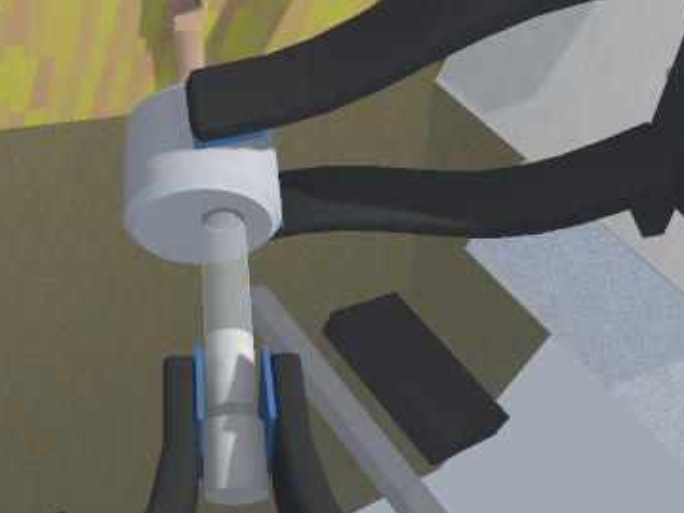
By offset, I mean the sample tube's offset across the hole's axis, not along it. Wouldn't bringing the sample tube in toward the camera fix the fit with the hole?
No
